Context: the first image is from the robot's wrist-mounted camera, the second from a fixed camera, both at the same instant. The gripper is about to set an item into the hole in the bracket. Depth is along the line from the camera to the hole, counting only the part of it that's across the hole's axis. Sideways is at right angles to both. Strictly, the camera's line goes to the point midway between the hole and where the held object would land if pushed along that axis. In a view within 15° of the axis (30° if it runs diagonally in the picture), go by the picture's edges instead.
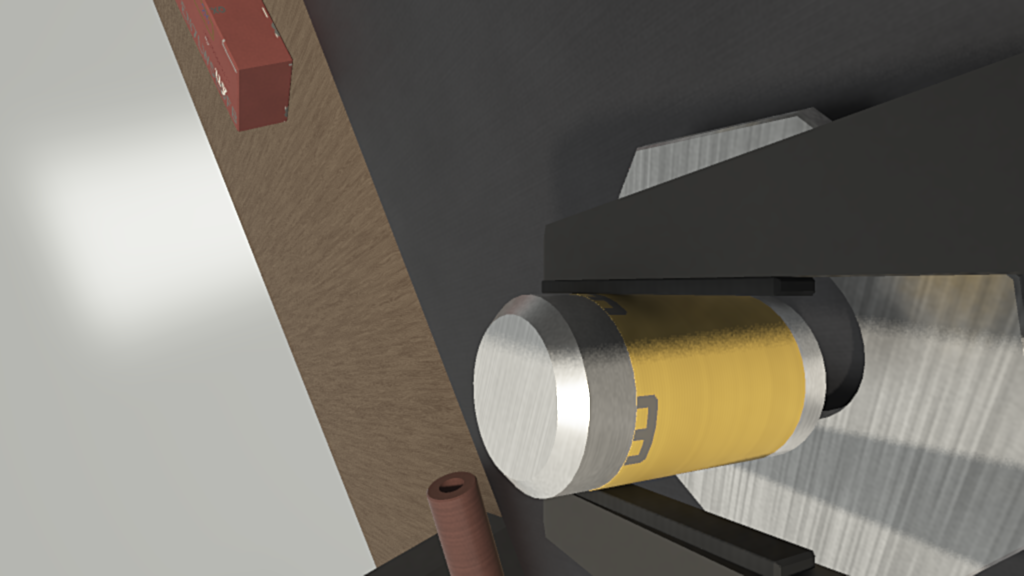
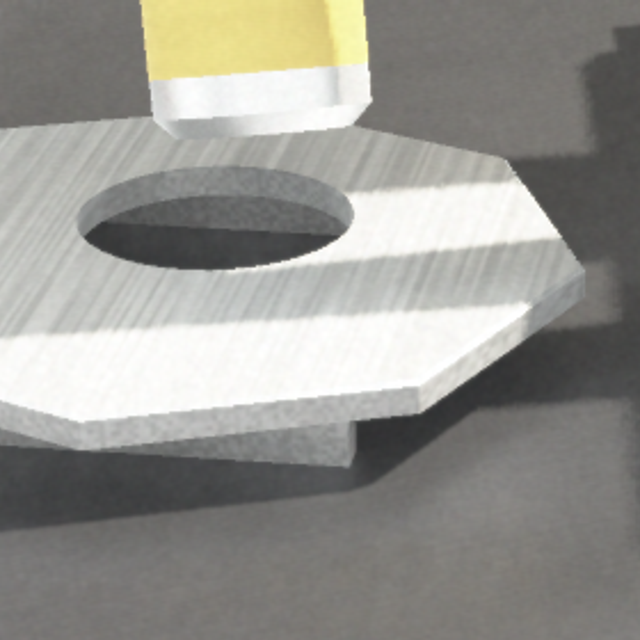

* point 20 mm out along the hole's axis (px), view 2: (206, 17)
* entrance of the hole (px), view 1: (773, 332)
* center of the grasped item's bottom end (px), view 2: (264, 132)

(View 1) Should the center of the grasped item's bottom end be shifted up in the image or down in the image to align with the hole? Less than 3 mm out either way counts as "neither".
up

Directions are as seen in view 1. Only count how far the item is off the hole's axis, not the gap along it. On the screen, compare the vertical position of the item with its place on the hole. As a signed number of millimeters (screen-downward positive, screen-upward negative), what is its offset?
+3.9 mm
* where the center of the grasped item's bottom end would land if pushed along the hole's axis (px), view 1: (805, 347)

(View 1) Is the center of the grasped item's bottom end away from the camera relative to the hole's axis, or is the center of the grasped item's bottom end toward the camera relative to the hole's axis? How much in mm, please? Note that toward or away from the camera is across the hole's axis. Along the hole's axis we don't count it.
3.2 mm toward

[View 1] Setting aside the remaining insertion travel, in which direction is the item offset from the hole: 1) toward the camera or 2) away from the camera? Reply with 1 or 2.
1

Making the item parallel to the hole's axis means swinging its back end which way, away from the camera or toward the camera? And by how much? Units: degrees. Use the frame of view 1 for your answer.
10° away

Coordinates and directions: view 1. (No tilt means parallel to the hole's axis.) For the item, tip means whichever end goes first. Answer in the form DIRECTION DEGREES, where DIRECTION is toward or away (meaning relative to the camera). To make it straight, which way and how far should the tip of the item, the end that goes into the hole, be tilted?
toward 10
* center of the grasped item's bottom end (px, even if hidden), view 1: (763, 373)
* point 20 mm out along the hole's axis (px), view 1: (674, 388)

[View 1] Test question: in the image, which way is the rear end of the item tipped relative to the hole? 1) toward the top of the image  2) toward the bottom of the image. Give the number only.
1

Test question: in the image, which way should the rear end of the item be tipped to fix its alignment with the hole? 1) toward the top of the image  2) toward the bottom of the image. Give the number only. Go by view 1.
2
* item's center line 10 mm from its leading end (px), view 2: (254, 26)
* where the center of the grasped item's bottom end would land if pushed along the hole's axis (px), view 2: (267, 218)
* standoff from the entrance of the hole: 8.9 mm
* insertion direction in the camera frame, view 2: [-0.01, 0.88, 0.47]
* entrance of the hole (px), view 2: (216, 216)
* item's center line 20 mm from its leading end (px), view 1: (646, 383)

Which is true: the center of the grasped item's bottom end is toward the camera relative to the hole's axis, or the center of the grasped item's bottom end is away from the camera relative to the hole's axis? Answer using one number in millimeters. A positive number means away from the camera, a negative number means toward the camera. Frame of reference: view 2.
-1.0

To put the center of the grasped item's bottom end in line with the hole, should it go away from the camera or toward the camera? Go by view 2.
away
